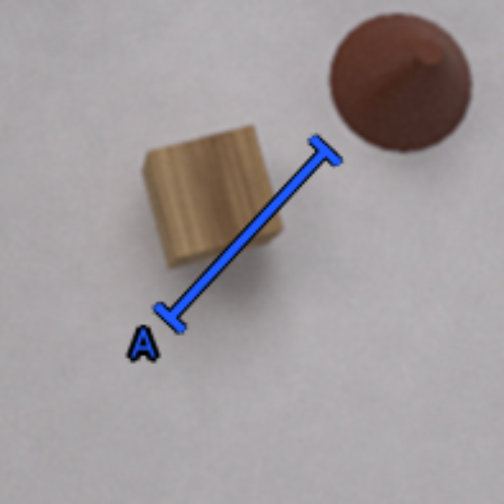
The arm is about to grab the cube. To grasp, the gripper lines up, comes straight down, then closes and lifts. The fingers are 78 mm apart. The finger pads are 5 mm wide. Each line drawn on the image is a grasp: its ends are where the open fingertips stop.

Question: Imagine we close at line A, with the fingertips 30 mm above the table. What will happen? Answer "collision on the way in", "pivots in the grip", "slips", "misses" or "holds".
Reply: slips
